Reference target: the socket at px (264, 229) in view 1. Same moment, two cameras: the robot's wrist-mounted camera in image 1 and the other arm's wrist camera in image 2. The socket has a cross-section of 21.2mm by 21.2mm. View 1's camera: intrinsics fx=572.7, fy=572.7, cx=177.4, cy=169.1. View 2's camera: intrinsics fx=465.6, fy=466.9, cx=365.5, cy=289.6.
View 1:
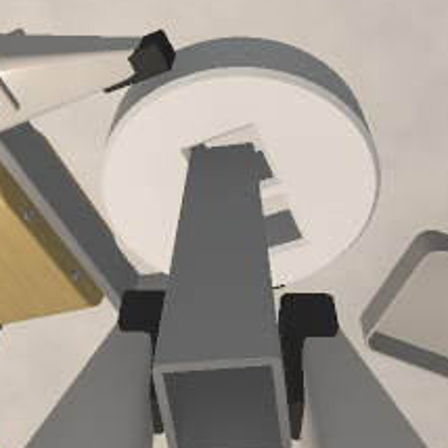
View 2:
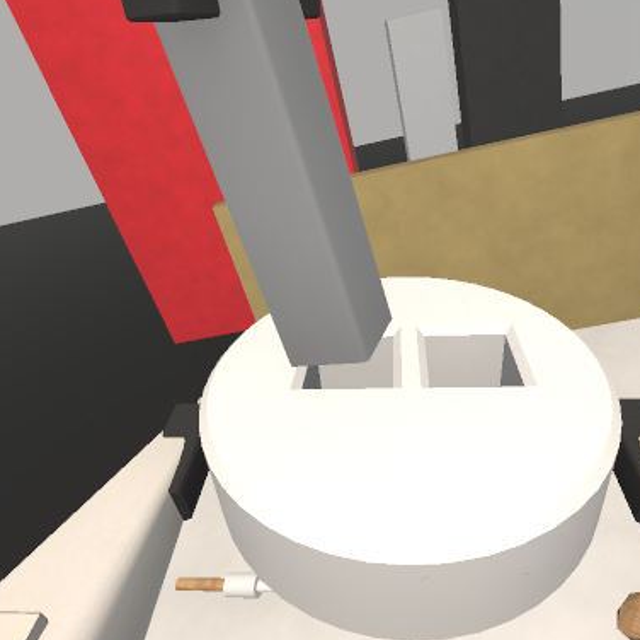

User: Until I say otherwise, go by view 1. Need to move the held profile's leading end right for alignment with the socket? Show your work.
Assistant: Tip at (225,175), socket at (264,229)
Gap along the axis ≈ 5.5 mm
Pushed straight in, it lands at (225,165)
Its miss has a component of 36.0 px left
Scale that way ≈ 3.0 px/mm
Offset = 36.0 / 3.0 = 12.0 mm
=> Yes

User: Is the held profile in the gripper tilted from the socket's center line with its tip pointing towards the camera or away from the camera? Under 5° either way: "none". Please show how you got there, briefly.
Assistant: If it were straight, the held profile would be seen about 36° from end-on
It's seen about 22° from end-on
Its tail end leans 36 - 22 = 14° towards the camera, so its tip points away from the camera
=> Away

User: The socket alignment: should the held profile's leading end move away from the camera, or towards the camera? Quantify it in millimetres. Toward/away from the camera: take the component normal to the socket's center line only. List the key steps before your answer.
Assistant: View 1: tip at (225,175), socket at (264,229)
View 2: tip at (343,340), socket at (470,352)
Let g be the gap along the axis, d the offset away from view 1's camera, and s the offset to the right in view 1
s ≈ -12.0 mm
In view 1 it looks -17.6 mm out along the axis: 0.67 g + 0.74 d + 0.03 s = -17.6
In view 2 it looks 0.3 mm out along the axis: 0.81 g - 0.1 d + 0.58 s = 0.3
Solving: g = 5.5 mm, d = -28.3 mm
=> Away, 28.3 mm

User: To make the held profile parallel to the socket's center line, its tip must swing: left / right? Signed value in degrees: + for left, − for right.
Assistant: -1

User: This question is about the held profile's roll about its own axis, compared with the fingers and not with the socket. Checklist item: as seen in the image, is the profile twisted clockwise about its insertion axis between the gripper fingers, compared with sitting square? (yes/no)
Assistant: No

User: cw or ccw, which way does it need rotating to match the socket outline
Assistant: ccw

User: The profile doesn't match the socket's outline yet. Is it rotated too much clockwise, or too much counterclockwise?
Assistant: It's rotated too much clockwise.
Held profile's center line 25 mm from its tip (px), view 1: (225,210)
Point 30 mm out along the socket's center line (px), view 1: (269,295)
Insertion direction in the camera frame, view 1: [0.07, -0.58, 0.81]
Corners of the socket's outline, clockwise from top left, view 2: (424,329), (505,327), (526,380), (429,381)
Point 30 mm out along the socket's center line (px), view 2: (477,237)
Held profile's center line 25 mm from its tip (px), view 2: (309,243)
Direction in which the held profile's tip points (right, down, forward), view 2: [0.28, 0.89, 0.36]
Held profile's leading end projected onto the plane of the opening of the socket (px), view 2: (344,359)
